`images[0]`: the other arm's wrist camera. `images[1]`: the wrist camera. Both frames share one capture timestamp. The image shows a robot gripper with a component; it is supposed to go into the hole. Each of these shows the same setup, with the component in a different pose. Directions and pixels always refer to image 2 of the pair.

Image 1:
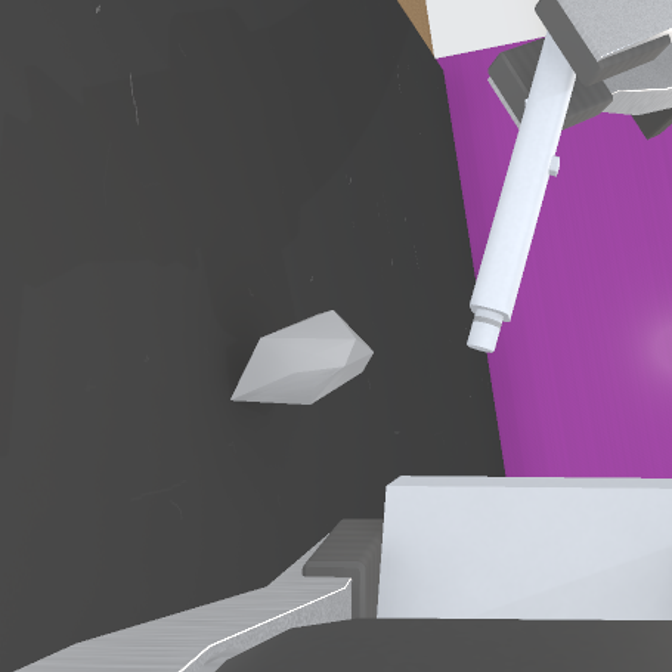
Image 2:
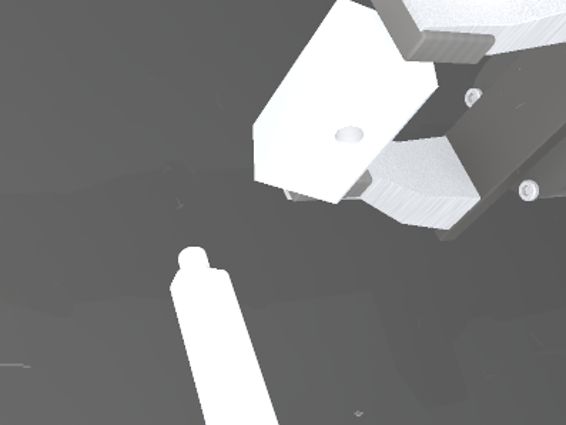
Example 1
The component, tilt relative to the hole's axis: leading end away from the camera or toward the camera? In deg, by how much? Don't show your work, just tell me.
away, 9°
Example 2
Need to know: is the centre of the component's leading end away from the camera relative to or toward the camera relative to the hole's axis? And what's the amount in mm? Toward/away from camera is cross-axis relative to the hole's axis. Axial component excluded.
toward, 2.1 mm
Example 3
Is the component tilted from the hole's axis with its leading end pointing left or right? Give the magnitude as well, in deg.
left, 14°
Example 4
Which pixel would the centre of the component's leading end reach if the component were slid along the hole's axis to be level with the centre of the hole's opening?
(194, 135)

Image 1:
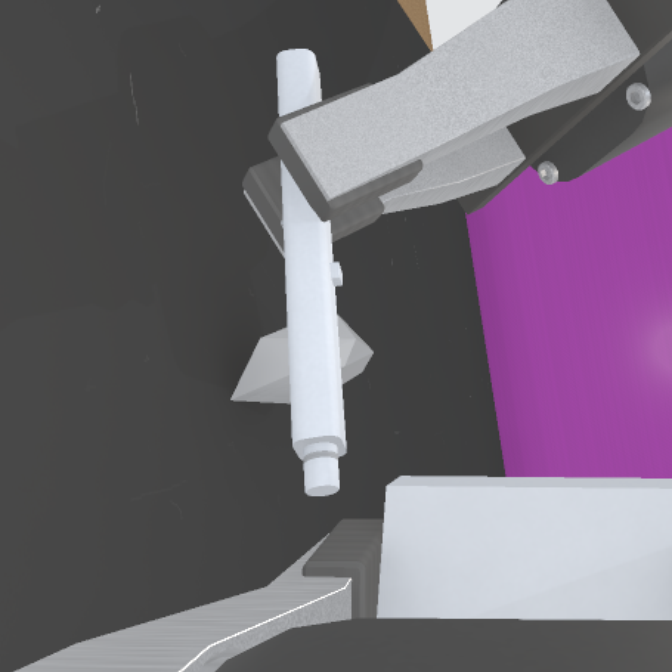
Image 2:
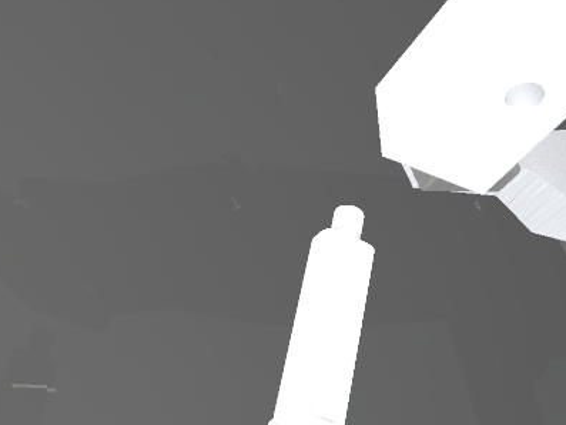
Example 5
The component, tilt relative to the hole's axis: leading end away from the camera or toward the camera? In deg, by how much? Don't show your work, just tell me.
toward, 3°
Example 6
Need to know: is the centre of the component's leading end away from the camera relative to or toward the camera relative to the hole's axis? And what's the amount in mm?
away, 17.6 mm
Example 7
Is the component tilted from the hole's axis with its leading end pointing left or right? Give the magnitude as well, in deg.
right, 13°
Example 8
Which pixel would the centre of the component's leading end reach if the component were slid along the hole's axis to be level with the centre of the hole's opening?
(349, 210)

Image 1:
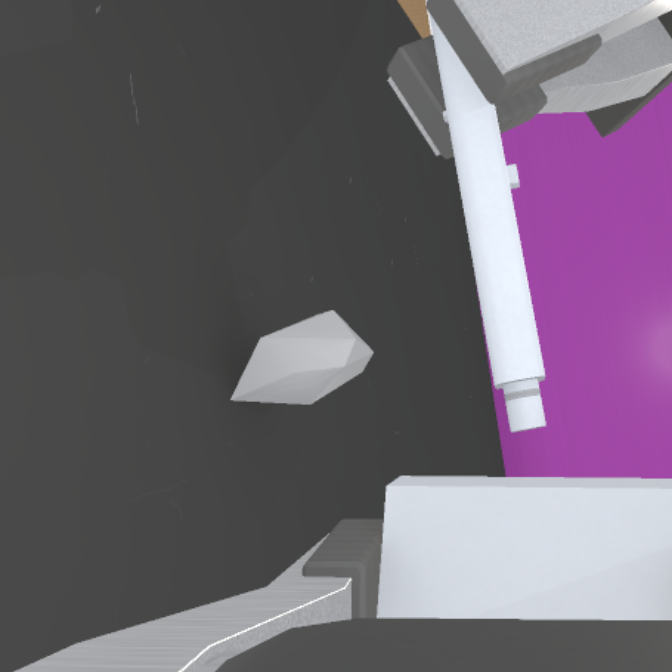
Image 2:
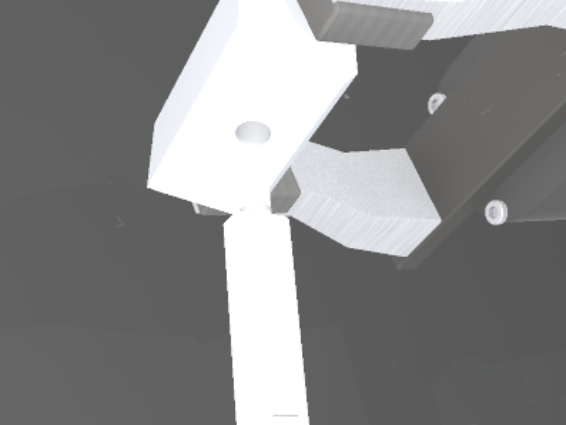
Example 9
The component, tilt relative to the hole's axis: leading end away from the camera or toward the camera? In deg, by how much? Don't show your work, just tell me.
toward, 15°
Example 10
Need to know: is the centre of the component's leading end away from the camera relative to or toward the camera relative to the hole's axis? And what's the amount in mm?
away, 3.3 mm
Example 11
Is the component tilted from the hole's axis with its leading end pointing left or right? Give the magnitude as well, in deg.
left, 5°
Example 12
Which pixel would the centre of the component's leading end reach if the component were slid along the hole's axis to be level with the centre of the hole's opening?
(254, 150)

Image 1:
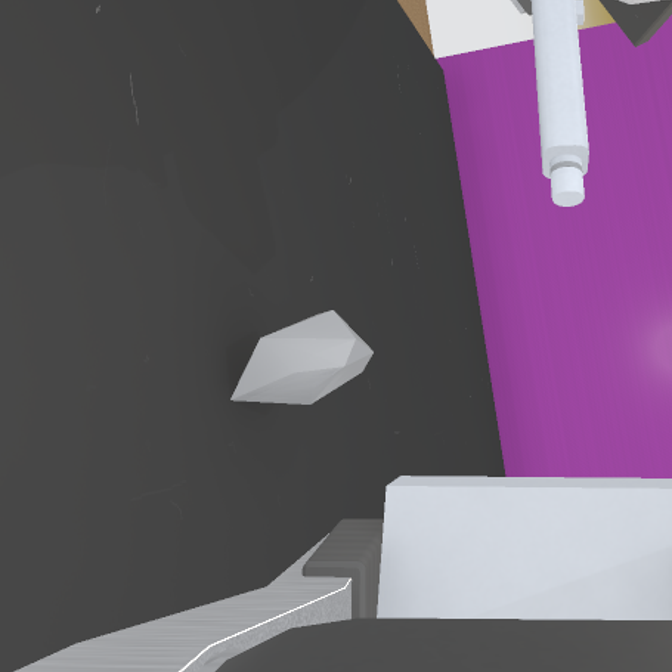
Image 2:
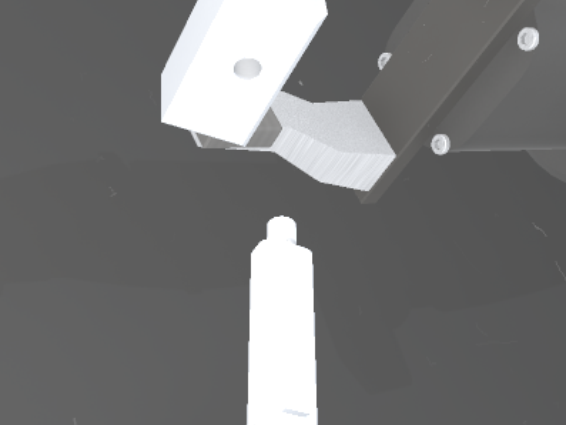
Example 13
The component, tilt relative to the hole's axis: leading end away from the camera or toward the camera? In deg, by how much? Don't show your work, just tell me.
toward, 1°
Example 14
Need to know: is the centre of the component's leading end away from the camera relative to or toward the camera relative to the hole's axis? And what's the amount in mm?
toward, 0.9 mm
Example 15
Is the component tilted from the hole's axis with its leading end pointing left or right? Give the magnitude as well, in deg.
right, 5°
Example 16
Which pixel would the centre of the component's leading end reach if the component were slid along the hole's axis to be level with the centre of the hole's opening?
(262, 64)
